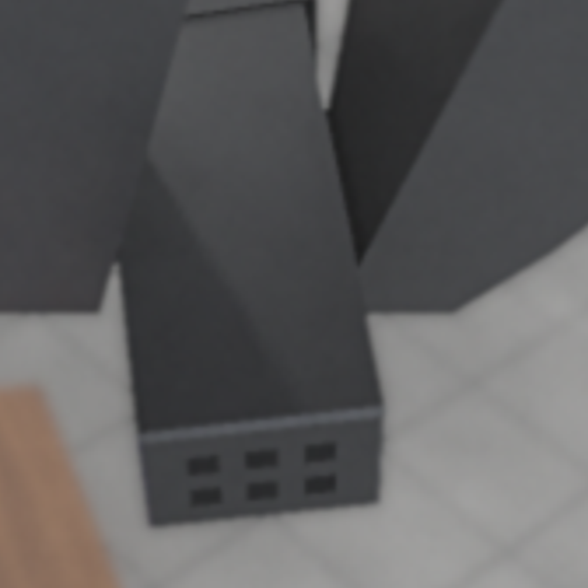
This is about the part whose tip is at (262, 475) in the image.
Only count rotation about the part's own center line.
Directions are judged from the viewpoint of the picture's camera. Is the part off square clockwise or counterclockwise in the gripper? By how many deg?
11° counterclockwise

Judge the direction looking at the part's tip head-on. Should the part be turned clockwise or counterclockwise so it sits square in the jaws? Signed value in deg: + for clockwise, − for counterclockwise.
11

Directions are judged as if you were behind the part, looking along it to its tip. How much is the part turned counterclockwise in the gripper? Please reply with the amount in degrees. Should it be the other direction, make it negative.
-11

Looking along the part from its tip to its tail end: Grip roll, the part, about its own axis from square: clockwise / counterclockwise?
counterclockwise
